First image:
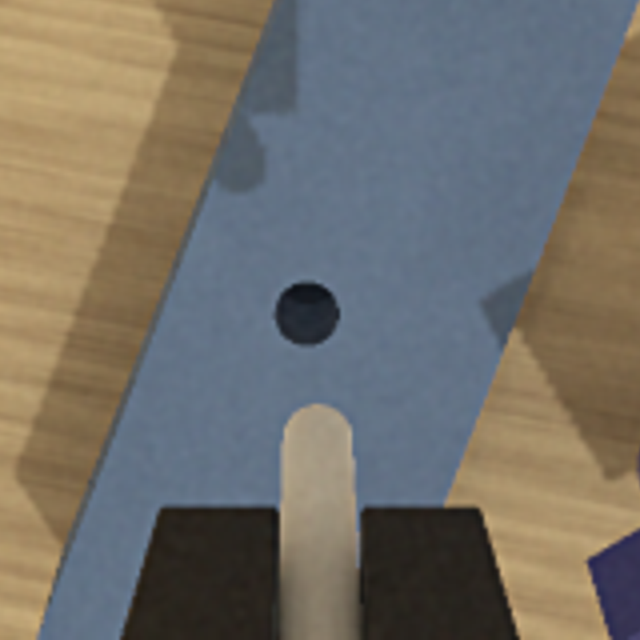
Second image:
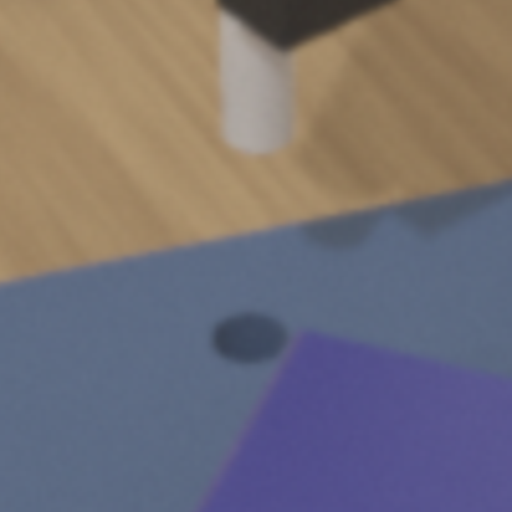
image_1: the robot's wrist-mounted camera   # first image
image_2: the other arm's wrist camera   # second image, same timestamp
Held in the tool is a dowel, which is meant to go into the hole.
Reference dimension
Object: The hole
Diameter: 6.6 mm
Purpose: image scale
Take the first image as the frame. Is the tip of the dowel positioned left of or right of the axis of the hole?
Right

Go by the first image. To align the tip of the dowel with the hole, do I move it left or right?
Left

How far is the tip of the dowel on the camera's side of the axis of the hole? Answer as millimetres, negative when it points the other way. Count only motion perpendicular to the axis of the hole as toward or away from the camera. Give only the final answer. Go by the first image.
0.2
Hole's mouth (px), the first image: [307, 313]
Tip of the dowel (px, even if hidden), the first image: [317, 433]
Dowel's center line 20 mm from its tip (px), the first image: [319, 599]
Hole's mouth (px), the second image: [250, 338]
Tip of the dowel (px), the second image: [258, 137]
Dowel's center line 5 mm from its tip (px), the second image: [257, 87]
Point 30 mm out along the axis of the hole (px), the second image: [247, 50]
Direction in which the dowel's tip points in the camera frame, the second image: [0.04, 0.77, 0.63]
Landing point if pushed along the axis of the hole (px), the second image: [260, 343]
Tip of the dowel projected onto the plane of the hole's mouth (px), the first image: [317, 311]

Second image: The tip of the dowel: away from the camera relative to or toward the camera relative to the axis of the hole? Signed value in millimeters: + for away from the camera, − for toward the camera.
-0.7
